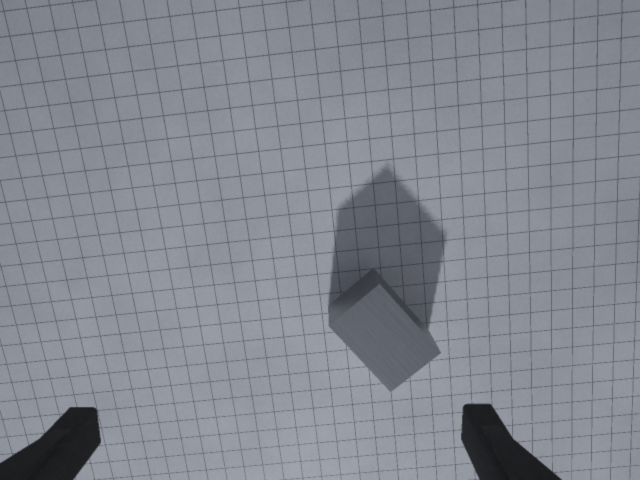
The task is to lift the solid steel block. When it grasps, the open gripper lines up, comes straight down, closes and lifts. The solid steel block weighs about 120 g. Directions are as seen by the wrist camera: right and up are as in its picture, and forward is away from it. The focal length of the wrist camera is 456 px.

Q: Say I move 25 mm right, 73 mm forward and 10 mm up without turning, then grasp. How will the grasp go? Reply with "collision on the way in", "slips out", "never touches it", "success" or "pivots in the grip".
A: success

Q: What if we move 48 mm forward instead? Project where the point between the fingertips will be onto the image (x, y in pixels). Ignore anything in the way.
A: [293, 361]

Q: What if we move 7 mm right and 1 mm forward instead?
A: [311, 421]
